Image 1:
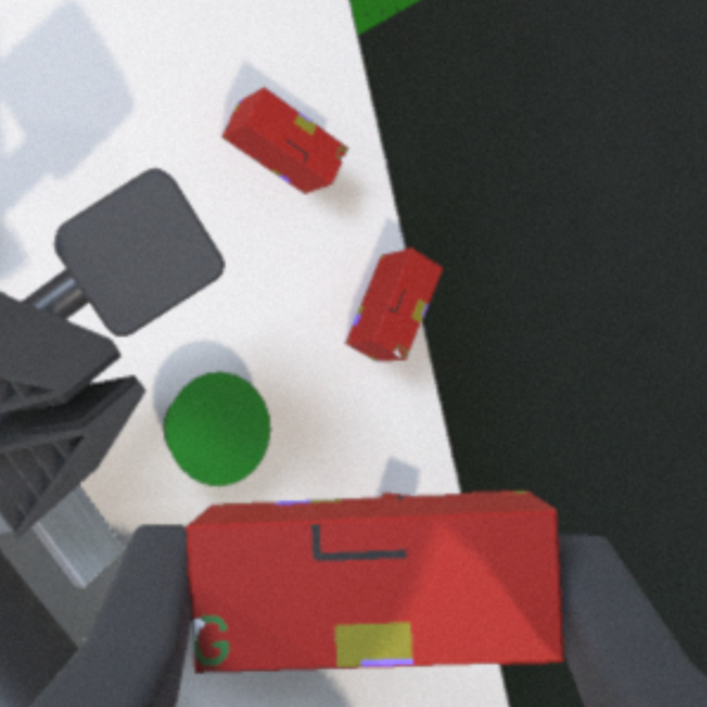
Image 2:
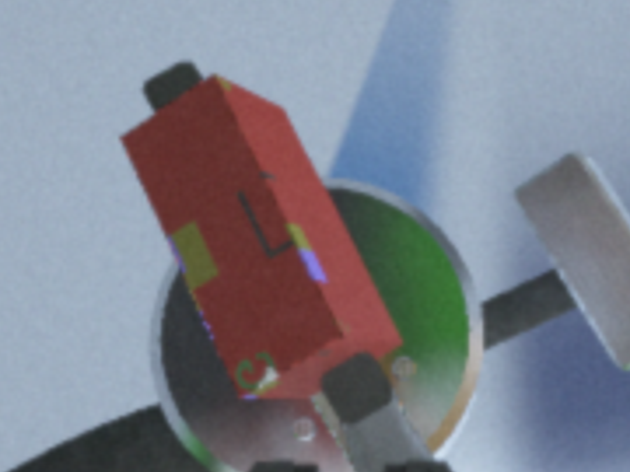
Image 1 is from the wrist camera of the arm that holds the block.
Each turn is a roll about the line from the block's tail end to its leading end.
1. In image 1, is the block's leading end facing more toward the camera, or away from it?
Away
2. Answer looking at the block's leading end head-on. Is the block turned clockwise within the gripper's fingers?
Yes
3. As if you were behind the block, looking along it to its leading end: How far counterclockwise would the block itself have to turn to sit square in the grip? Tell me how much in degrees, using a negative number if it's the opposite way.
-4
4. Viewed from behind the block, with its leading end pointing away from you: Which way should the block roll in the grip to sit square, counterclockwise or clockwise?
Clockwise
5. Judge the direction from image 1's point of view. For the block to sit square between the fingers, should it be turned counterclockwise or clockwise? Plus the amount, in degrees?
Clockwise, 4°
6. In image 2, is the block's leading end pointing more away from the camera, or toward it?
Toward
